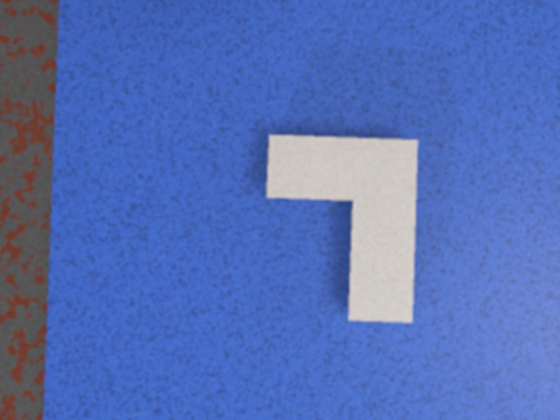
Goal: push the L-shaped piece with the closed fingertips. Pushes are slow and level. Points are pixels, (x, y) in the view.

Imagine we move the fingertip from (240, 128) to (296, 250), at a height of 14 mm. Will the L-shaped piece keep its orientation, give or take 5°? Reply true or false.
false
